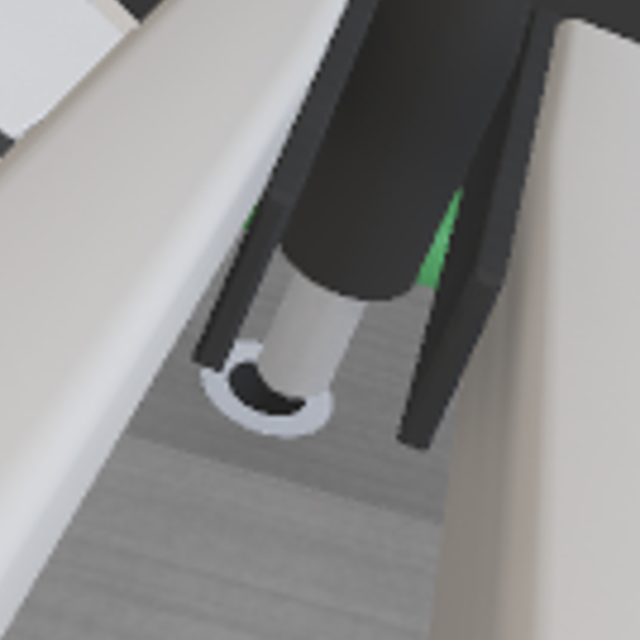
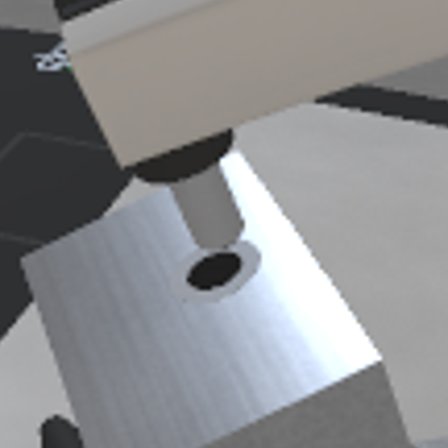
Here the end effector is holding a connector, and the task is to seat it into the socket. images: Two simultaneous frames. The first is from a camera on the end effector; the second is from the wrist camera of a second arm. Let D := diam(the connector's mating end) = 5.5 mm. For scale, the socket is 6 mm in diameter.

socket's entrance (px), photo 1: (267, 388)
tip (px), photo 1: (289, 380)
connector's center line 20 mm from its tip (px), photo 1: (396, 144)
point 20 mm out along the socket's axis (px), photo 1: (370, 154)
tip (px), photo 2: (222, 238)
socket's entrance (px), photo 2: (214, 270)
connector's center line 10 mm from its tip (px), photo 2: (187, 159)
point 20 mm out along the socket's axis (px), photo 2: (141, 110)
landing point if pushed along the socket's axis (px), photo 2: (230, 257)
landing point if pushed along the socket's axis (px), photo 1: (276, 409)
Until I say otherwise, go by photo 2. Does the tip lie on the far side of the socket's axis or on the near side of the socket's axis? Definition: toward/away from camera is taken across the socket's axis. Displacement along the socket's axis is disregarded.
far side
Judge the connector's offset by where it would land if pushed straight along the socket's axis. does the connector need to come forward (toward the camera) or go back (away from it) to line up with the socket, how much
forward, 1.0 mm
